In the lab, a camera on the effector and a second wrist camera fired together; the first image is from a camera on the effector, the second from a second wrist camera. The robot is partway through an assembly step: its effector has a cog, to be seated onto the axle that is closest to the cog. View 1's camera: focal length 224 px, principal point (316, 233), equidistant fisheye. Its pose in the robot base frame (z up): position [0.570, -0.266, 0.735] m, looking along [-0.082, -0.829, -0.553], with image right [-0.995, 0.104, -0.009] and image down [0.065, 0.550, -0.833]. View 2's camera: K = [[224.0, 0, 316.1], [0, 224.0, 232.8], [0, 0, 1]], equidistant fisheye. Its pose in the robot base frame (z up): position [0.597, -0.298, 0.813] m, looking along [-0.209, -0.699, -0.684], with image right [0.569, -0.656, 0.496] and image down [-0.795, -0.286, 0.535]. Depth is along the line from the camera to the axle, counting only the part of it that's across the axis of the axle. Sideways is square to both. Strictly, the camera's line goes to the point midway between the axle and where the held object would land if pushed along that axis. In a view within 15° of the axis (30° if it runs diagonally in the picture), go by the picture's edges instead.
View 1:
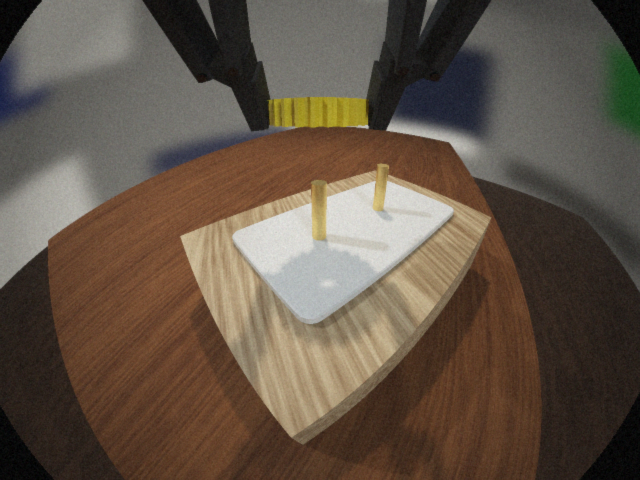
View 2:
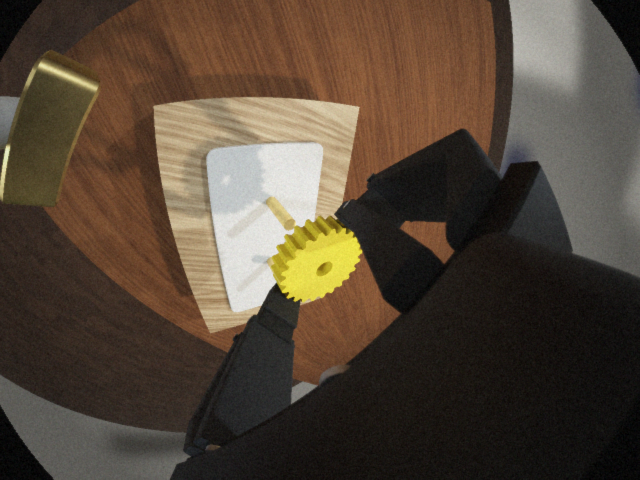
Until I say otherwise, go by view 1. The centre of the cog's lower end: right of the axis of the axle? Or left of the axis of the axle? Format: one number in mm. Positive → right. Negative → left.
-0.1

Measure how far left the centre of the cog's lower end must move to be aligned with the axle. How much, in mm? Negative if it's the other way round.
-0.1

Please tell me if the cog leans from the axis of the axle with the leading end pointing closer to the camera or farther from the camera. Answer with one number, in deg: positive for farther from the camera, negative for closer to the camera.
0
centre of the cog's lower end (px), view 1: (318, 121)
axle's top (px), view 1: (319, 182)
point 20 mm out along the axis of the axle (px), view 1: (318, 152)
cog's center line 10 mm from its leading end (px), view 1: (318, 105)
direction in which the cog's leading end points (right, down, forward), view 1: [0.01, 0.83, 0.55]
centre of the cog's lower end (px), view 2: (312, 254)
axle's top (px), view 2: (290, 224)
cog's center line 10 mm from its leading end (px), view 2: (320, 264)
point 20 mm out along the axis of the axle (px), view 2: (301, 239)
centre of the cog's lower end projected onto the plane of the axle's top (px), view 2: (287, 223)
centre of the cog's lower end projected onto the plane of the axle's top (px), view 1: (318, 184)

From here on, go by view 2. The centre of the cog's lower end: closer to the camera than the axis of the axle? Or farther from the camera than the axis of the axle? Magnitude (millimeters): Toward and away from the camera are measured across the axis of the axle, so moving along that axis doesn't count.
closer, 3.0 mm

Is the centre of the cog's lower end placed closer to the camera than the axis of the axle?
yes
